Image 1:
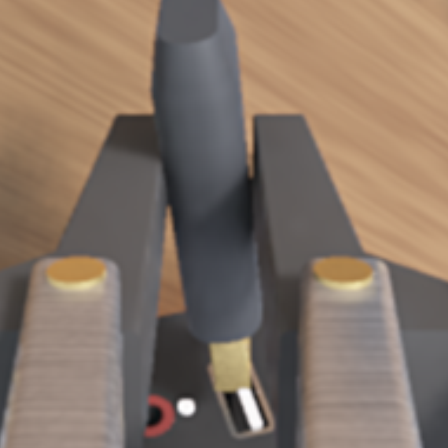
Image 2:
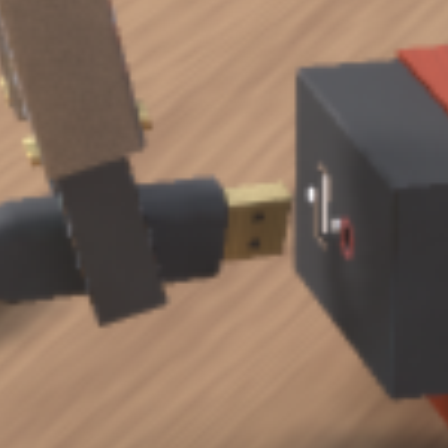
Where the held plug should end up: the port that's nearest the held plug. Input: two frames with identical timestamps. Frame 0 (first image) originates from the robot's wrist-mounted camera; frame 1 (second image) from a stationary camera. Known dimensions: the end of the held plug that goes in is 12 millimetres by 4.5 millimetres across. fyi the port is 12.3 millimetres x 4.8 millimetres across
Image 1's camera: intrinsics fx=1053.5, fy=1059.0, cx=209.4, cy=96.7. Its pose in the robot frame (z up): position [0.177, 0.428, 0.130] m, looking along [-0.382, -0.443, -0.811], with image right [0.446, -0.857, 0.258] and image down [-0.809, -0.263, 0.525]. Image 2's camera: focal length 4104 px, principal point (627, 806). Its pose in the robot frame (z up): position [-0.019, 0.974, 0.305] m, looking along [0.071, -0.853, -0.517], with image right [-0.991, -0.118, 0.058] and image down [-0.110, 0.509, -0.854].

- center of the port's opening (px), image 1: (240, 395)
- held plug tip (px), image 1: (232, 355)
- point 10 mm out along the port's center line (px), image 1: (241, 344)
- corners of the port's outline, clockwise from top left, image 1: (212, 366), (244, 359), (270, 427), (236, 434)
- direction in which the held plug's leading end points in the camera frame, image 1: [0.10, 0.81, 0.58]
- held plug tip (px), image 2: (283, 218)
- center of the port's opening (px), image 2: (322, 206)
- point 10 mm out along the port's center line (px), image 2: (264, 212)
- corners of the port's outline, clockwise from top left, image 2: (318, 166), (327, 177), (326, 246), (317, 235)
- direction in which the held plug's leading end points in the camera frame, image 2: [0.89, -0.18, 0.42]
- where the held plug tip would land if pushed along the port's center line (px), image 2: (324, 214)
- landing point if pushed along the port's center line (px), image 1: (232, 391)

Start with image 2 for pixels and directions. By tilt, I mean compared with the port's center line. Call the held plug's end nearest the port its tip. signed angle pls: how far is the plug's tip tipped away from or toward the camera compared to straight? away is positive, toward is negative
+6°

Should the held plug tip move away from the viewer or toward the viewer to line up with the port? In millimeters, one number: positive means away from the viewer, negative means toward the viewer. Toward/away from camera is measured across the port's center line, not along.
0

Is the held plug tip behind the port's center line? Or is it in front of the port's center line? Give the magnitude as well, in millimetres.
0 mm

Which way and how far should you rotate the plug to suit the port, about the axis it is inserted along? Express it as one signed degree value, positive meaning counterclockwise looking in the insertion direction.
+15°

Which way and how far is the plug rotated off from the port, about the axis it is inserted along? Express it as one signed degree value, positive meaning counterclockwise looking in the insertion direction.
-15°

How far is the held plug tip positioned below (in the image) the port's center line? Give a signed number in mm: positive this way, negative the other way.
1

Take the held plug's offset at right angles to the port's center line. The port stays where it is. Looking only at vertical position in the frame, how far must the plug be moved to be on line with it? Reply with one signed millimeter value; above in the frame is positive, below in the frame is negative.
+1 mm

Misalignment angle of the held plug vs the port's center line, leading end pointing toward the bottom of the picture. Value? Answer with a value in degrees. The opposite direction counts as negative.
-1

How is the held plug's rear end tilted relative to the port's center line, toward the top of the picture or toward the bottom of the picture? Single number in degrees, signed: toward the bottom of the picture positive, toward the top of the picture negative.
1

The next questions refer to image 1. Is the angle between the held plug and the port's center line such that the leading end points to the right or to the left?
right

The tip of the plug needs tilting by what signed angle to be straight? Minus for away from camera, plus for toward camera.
+3°

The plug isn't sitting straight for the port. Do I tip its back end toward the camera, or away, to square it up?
Away
